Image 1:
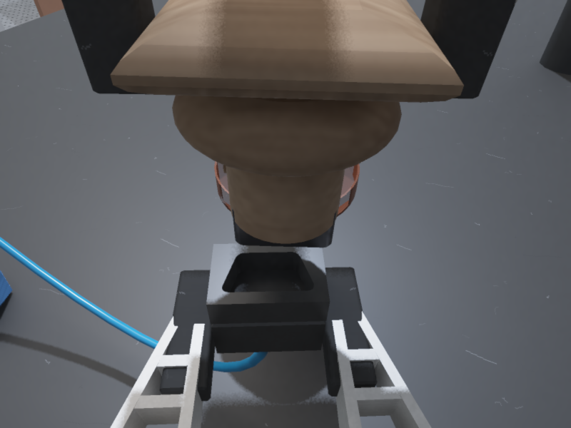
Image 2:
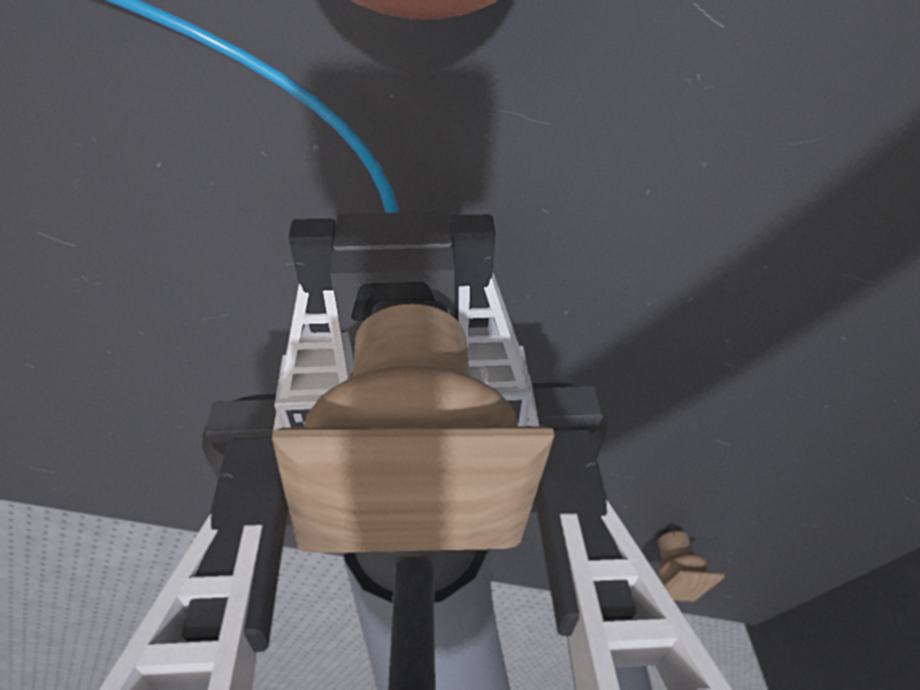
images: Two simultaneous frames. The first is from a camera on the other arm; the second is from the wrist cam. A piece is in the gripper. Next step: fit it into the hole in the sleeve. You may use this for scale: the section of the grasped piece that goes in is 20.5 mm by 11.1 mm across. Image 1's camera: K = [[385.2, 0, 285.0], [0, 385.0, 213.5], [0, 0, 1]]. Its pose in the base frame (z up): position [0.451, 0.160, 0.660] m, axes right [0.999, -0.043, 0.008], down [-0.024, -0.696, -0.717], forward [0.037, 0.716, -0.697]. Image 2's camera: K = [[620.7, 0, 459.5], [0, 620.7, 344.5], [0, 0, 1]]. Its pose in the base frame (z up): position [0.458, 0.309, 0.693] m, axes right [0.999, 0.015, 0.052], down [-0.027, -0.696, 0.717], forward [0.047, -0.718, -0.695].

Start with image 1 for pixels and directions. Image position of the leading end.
(283, 228)
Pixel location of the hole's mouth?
(268, 271)
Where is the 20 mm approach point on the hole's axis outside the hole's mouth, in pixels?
(267, 208)
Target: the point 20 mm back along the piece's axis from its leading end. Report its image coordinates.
(285, 154)
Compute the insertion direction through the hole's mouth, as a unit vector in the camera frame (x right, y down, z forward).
[-0.02, 0.72, 0.70]
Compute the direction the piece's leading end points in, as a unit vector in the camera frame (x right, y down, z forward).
[-0.02, 0.72, 0.70]
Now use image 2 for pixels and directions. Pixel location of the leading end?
(410, 319)
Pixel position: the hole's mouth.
(395, 301)
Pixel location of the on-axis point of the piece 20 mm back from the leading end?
(411, 392)
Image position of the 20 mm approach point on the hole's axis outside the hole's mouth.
(394, 367)
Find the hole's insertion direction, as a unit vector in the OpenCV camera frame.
[-0.07, -0.72, 0.69]
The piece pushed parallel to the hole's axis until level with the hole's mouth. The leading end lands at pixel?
(410, 288)
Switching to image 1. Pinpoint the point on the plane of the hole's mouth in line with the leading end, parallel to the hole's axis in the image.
(283, 257)
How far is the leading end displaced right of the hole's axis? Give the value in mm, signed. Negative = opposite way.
+3.5
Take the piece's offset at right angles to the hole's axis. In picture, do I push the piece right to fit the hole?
No
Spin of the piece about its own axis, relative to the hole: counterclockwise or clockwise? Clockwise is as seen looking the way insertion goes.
Clockwise
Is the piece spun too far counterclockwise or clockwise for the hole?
Clockwise
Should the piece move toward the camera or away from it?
toward
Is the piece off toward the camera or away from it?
away
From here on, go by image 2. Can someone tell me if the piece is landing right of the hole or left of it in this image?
It's landing right of it.
